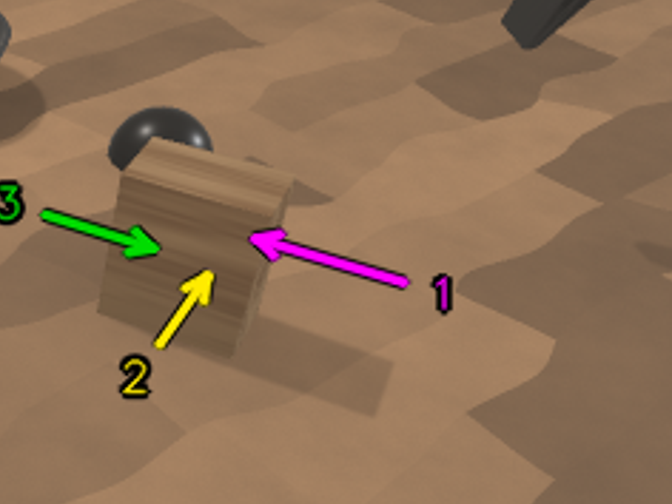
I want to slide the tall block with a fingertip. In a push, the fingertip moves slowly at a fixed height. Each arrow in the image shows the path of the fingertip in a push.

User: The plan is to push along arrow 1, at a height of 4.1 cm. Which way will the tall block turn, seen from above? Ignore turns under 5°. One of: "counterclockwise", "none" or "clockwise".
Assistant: none
